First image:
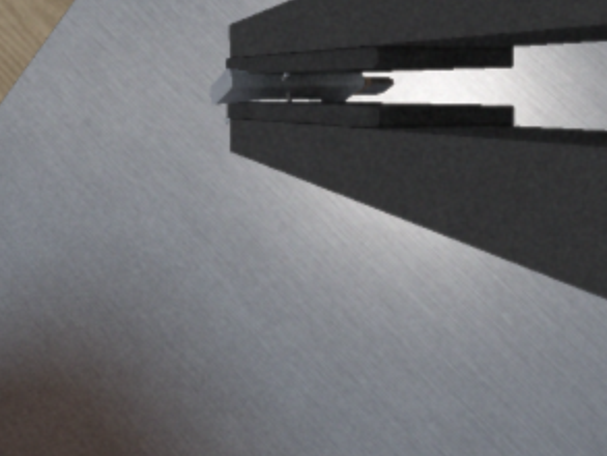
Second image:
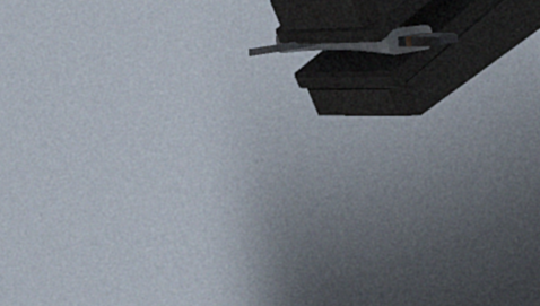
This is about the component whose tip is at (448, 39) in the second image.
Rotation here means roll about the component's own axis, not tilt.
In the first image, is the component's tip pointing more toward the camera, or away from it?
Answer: Away
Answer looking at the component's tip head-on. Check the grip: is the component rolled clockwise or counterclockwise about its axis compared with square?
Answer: Clockwise
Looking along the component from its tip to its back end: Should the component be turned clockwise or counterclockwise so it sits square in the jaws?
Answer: Counterclockwise
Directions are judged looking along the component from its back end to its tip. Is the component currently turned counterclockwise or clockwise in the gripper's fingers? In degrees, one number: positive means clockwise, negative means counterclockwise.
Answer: -23
